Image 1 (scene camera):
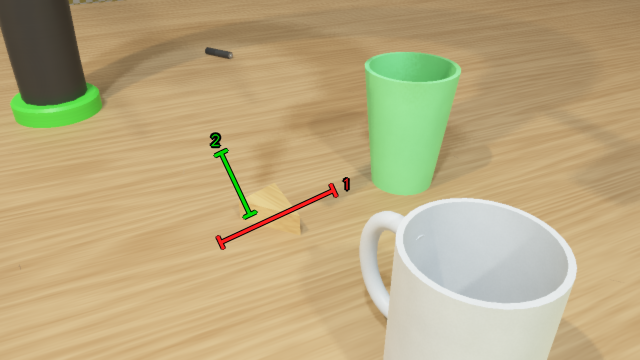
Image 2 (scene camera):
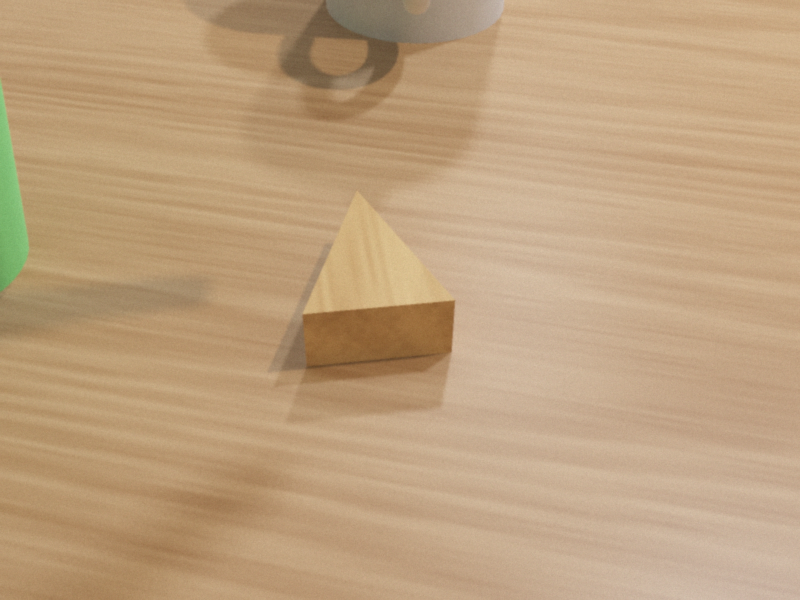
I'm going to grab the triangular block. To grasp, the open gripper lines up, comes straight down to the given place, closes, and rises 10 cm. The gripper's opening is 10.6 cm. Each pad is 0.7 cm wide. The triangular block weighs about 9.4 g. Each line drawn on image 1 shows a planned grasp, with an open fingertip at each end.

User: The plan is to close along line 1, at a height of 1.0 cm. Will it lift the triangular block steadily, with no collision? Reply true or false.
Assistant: true
